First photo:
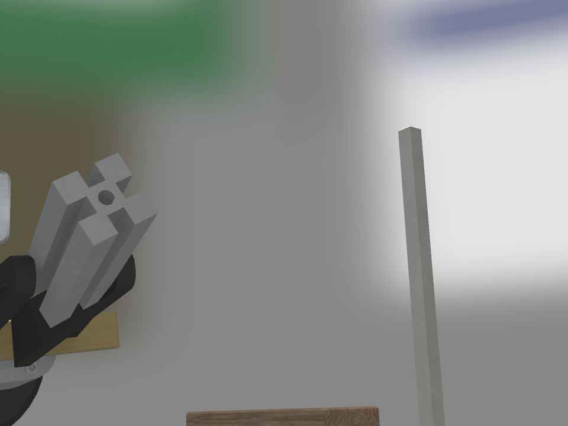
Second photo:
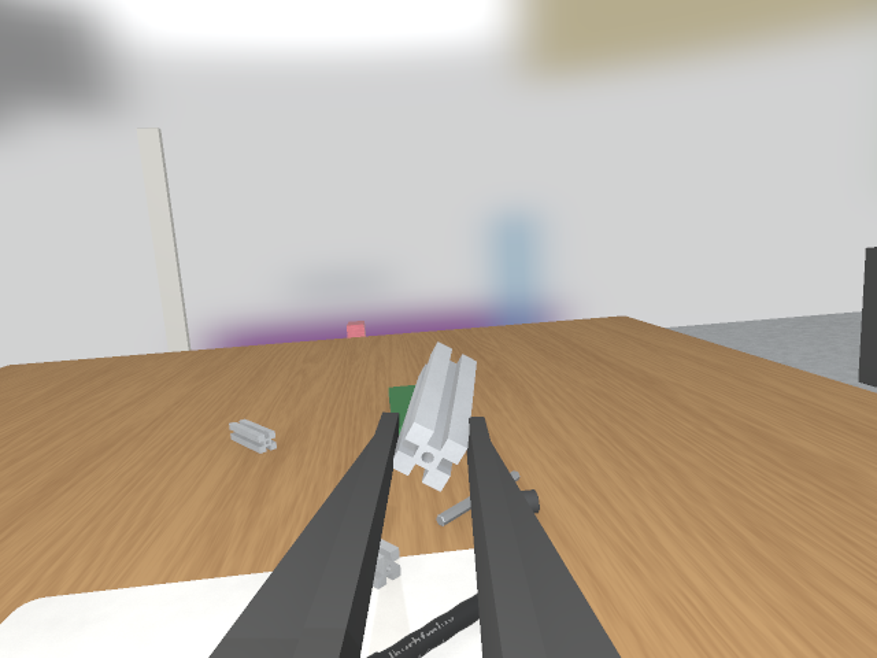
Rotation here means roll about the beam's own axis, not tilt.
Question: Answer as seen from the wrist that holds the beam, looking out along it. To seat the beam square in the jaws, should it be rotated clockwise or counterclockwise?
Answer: counterclockwise
